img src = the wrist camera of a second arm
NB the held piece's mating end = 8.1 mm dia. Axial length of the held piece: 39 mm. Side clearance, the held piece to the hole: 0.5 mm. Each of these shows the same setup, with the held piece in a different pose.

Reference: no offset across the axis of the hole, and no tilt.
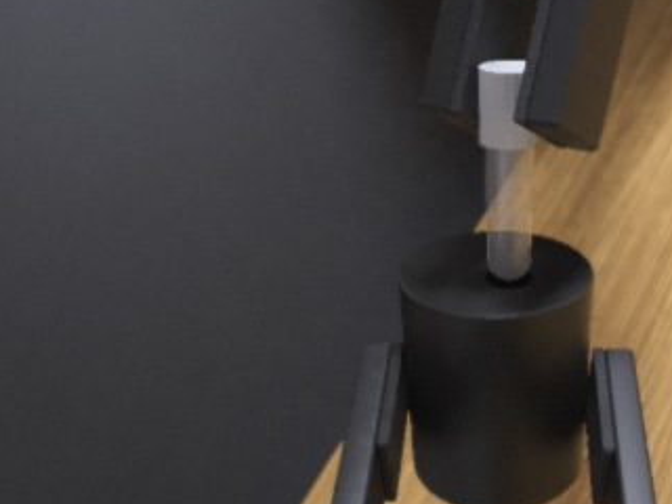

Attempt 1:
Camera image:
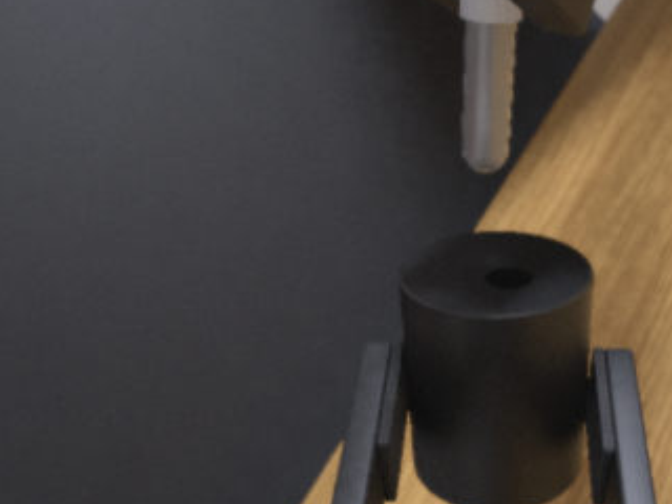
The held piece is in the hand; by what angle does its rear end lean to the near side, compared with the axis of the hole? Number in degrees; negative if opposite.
2.5

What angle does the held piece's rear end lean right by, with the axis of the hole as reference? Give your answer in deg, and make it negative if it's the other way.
3.3

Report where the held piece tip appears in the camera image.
(484, 169)

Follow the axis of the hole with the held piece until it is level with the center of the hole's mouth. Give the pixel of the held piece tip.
(486, 270)

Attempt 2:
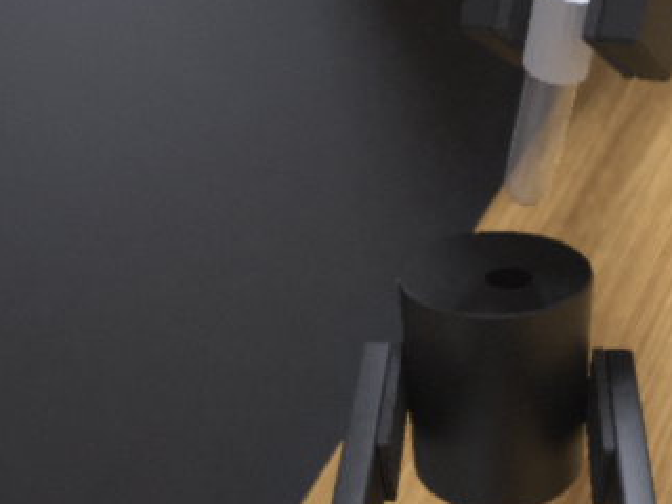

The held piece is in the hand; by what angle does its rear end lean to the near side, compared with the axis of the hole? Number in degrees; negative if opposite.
18.2

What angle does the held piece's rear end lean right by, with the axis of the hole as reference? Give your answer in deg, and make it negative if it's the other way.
9.7

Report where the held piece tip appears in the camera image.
(524, 200)

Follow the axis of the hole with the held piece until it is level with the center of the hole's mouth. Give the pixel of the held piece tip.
(523, 280)
